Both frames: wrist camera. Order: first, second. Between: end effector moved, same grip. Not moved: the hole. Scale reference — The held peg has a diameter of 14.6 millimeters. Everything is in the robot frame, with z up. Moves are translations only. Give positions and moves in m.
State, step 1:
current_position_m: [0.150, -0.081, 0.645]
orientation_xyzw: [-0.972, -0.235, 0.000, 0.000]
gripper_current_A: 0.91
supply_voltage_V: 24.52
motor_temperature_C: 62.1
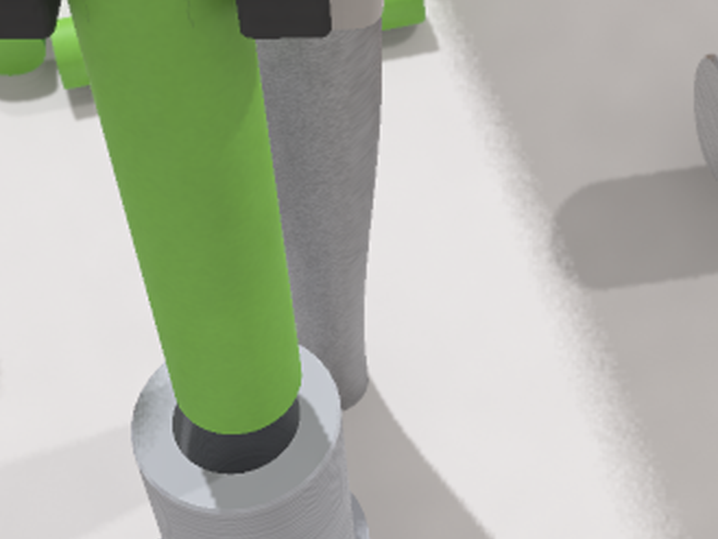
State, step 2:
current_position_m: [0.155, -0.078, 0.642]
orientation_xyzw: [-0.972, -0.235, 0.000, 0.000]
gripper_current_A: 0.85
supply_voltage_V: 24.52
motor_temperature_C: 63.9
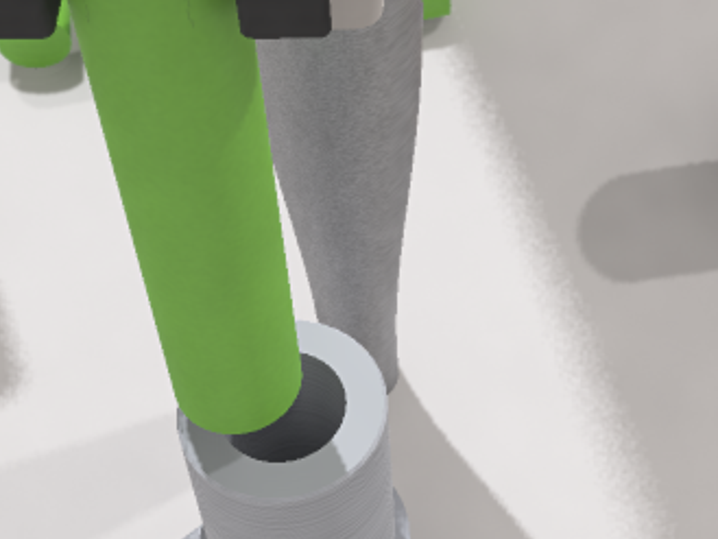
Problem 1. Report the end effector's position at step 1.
[0.150, -0.081, 0.645]
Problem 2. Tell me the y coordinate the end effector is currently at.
-0.078
